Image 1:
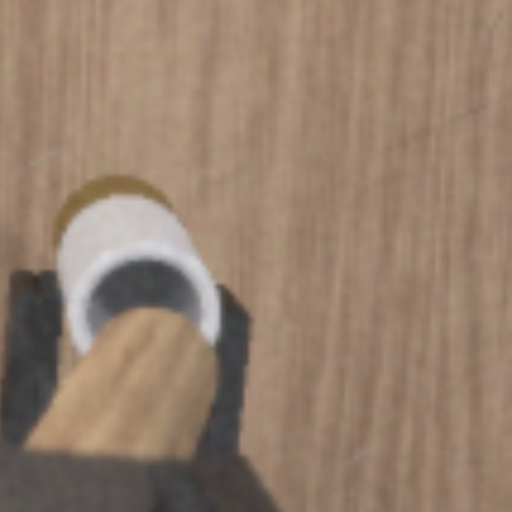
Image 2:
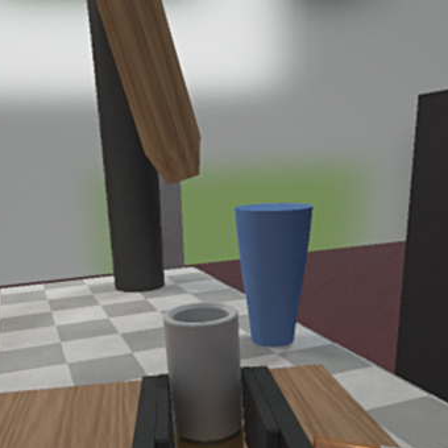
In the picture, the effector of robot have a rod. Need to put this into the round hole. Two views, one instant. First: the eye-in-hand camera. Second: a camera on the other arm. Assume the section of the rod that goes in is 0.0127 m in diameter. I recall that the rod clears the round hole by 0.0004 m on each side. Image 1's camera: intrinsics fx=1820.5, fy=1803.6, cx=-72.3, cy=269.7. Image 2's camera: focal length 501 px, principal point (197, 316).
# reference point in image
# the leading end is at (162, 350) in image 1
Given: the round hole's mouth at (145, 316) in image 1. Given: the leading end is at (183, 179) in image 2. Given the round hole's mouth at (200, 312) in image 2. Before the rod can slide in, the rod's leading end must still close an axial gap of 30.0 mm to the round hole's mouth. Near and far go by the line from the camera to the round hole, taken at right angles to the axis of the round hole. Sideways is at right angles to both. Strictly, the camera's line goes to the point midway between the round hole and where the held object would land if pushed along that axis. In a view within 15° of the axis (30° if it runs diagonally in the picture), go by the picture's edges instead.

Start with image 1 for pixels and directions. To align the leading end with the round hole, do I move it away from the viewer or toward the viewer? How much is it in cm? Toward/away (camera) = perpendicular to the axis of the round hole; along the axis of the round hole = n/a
0.45 cm away
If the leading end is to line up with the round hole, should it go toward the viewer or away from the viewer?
Away
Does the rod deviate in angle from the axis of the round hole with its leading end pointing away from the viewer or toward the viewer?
Away
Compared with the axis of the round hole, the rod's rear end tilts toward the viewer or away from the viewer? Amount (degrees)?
5.1° toward
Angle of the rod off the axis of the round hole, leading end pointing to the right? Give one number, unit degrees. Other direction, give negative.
12.1
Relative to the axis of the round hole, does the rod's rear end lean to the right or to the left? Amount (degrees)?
12.1° left
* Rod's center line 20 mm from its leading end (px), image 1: (133, 408)
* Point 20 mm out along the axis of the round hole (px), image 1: (162, 364)
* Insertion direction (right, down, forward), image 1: [0.02, -0.23, 0.97]
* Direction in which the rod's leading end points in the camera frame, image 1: [0.25, -0.22, 0.94]
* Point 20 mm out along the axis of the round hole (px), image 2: (194, 226)
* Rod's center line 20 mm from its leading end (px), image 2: (154, 85)
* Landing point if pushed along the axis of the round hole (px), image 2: (192, 307)
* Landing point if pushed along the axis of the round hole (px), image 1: (135, 280)
